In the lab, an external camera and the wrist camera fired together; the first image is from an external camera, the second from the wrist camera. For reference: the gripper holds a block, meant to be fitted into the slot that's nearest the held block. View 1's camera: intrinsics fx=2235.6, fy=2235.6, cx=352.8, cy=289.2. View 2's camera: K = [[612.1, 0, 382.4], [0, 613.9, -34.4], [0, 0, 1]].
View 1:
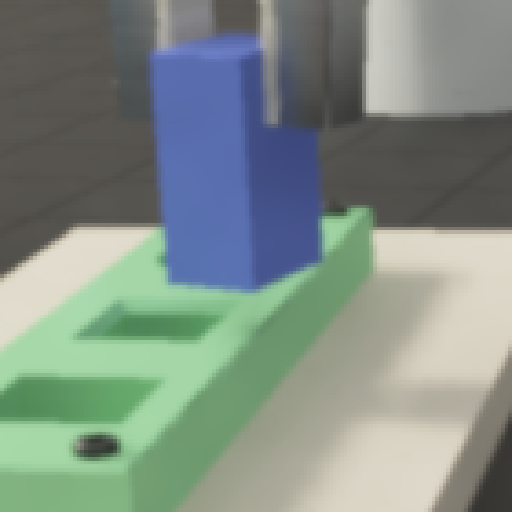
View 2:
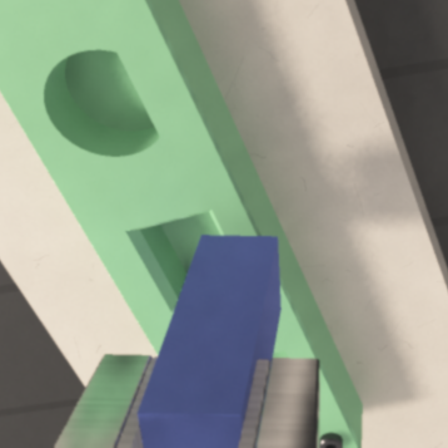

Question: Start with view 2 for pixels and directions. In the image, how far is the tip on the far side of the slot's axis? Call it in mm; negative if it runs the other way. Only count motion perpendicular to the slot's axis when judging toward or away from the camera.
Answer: -8
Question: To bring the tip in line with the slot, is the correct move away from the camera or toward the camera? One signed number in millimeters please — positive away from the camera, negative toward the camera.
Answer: 8
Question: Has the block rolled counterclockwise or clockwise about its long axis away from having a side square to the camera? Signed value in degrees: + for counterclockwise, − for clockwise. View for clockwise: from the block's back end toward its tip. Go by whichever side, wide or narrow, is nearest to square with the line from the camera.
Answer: 14.1
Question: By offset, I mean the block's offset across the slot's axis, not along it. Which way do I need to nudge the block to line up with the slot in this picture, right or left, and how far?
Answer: Left, 10 mm
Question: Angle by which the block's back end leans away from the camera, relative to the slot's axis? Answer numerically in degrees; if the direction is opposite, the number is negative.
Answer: 1.0
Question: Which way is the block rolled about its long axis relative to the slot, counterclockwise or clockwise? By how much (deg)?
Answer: Clockwise, 18.4 degrees
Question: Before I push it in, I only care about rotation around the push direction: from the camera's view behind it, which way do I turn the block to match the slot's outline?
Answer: Counterclockwise
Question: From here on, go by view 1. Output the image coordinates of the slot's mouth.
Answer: (157, 319)
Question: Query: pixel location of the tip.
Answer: (246, 272)
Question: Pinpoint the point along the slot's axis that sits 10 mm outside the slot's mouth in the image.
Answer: (153, 247)
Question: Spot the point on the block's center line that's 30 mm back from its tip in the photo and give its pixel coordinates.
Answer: (232, 52)
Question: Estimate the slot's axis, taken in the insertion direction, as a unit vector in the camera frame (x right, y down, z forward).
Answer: [0.04, 0.97, 0.24]
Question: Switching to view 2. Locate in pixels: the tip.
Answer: (242, 272)
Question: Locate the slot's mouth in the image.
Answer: (190, 262)
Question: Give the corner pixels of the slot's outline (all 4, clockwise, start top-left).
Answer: (136, 235), (206, 217), (242, 288), (175, 305)
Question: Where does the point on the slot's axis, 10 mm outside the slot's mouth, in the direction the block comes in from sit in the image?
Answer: (174, 306)
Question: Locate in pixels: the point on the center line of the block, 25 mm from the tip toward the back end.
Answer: (206, 412)
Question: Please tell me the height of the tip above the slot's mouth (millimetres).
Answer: 7 mm
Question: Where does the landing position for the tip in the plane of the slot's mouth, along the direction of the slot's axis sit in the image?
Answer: (249, 245)
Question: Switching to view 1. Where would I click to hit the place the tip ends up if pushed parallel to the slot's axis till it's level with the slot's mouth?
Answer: (249, 319)
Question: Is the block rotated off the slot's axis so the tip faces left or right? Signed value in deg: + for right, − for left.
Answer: 0.8
